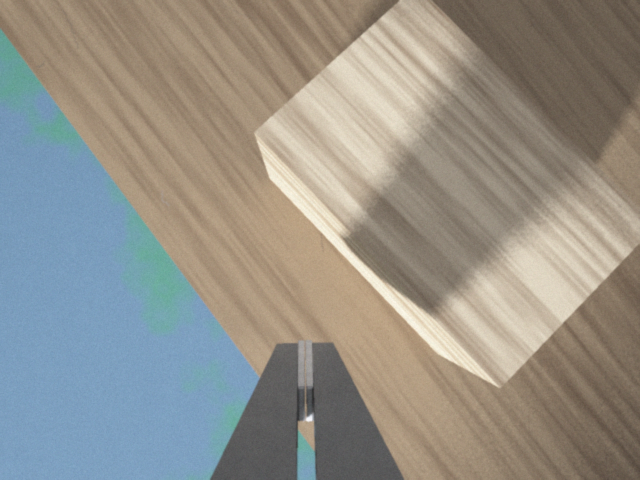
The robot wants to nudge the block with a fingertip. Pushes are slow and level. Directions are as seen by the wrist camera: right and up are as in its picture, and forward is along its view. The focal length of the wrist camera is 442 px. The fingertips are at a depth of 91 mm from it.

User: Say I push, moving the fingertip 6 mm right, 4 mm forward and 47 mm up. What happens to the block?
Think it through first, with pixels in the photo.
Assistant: The push goes from (305, 355) to (335, 132).
In the photo, it goes mostly up.
The center of mass is at (428, 197). Projected to the push's height, it's at (449, 184).
The push's line passes left of the center of mass.
Pushing up, left of the center of mass, turns it clockwise.
Answer: It slides, and turns clockwise by about 25° (seen from above).
